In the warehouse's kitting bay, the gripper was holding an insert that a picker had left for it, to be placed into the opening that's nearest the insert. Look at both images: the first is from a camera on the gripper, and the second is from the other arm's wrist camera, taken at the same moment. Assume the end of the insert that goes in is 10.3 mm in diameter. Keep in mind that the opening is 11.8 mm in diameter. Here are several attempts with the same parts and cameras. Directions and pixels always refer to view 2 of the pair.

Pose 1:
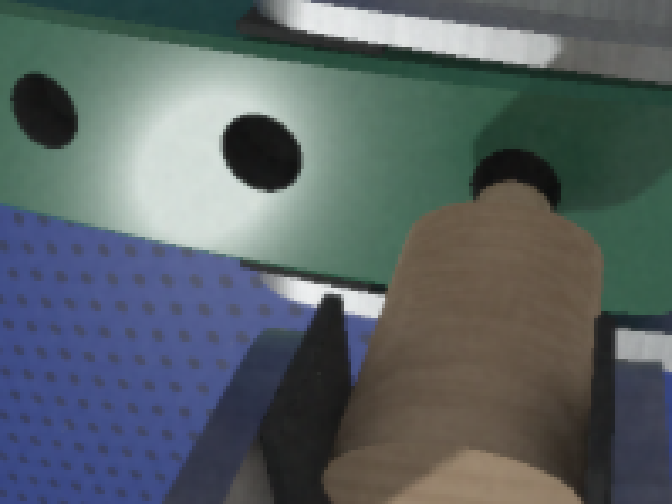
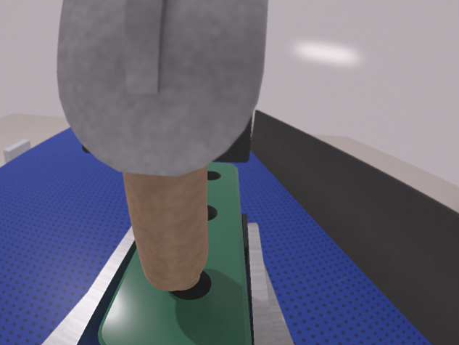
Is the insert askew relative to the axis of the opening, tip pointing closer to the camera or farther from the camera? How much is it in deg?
0°
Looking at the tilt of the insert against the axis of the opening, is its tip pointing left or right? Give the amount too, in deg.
0°

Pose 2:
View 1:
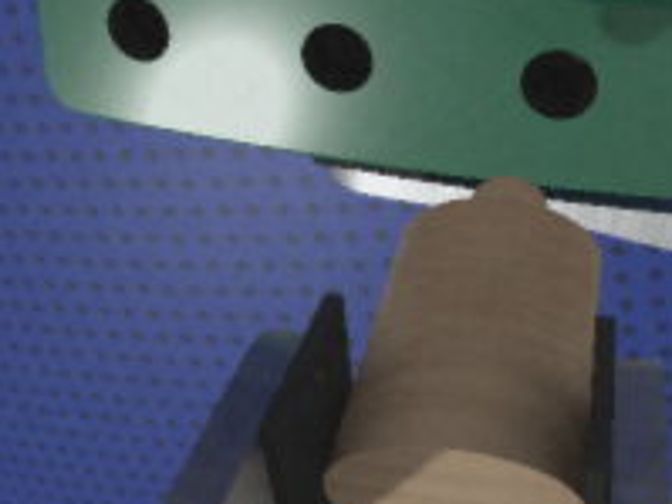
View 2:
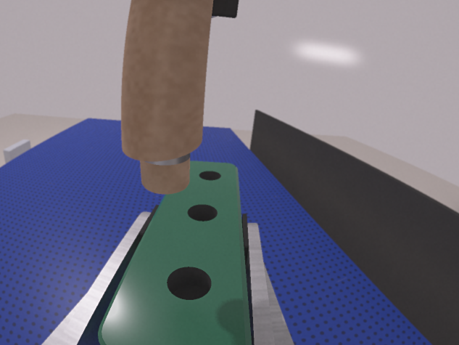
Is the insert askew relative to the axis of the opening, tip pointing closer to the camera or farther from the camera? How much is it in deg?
1° farther
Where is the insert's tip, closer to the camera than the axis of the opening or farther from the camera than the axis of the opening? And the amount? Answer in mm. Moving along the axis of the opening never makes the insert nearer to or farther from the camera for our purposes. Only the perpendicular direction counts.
5 mm farther
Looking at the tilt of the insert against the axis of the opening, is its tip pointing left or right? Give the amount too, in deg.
1° left

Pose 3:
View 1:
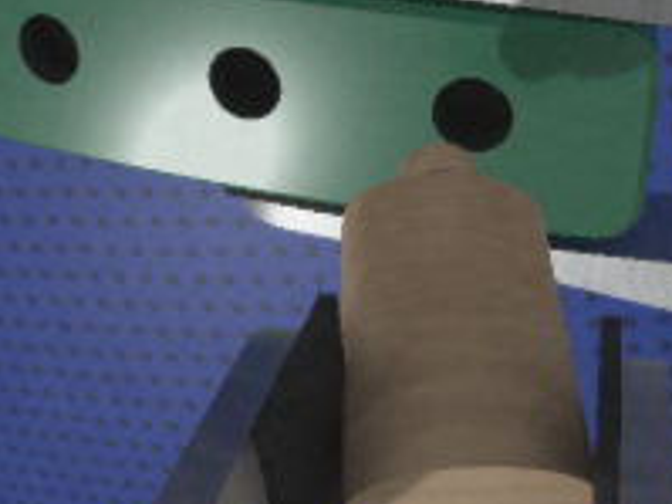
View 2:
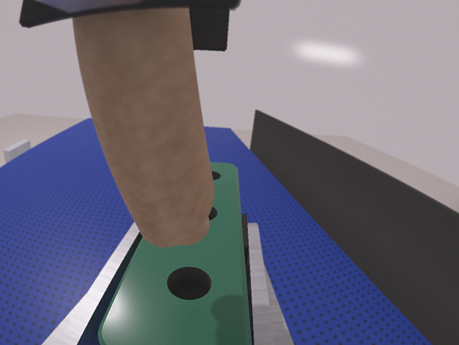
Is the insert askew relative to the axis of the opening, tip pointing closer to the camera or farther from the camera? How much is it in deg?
11° farther
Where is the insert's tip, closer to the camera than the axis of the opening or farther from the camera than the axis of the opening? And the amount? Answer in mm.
1 mm farther
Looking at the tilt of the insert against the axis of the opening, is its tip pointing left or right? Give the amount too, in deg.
11° right

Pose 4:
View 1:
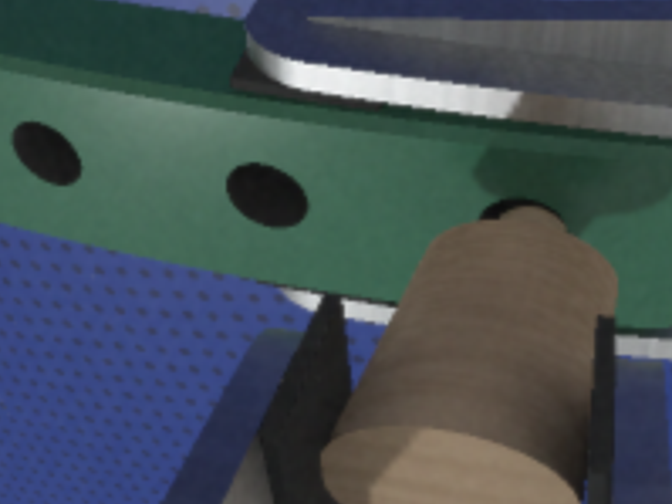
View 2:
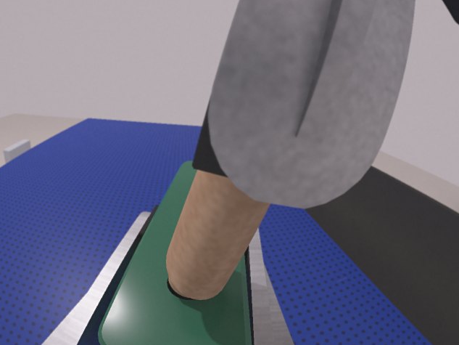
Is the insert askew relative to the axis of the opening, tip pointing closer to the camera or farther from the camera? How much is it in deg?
0°
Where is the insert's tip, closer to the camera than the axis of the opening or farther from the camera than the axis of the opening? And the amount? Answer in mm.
1 mm closer
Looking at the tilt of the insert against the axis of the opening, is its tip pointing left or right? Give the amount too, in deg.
19° left
